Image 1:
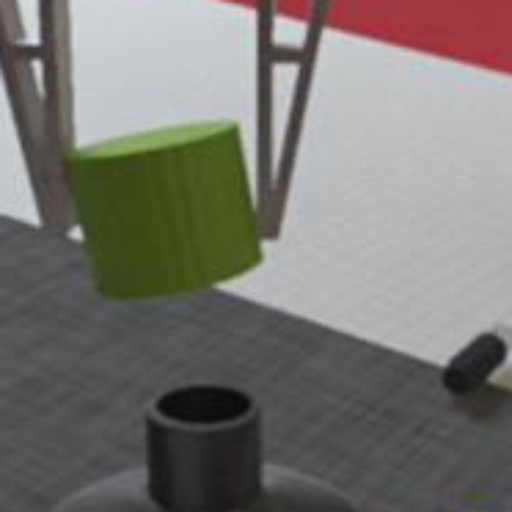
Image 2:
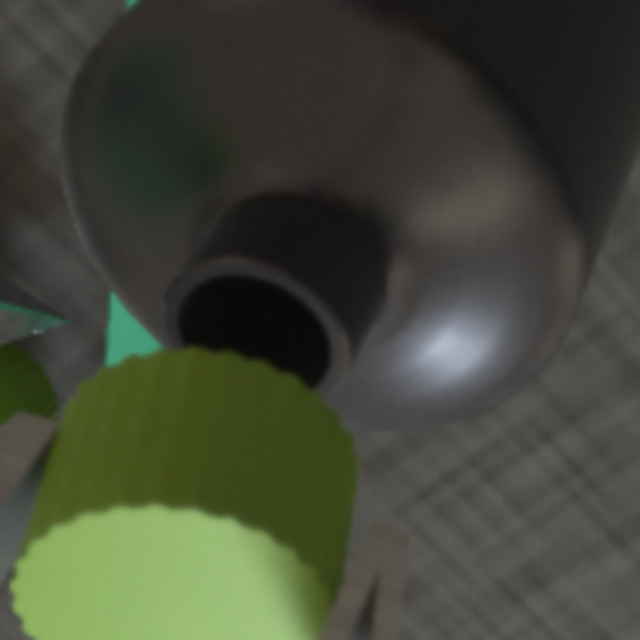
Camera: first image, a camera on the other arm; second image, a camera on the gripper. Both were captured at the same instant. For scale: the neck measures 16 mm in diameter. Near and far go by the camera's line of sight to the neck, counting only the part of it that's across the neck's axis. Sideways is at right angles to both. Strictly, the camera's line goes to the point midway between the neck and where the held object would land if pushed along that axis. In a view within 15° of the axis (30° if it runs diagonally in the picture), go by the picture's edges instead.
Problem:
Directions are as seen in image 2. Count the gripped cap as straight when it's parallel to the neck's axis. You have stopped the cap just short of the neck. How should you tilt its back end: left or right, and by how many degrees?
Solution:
Left, 12°
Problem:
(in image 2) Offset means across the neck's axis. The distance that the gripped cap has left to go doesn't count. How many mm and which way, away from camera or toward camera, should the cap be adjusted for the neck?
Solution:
3.0 mm away from the camera.
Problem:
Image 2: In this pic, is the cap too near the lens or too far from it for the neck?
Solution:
Too near
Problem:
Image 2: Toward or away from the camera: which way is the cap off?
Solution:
Toward the camera
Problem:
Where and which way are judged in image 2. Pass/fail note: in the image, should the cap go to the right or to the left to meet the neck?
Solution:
To the left
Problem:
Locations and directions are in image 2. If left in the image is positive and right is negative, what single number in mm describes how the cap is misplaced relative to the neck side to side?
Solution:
-1.9 mm
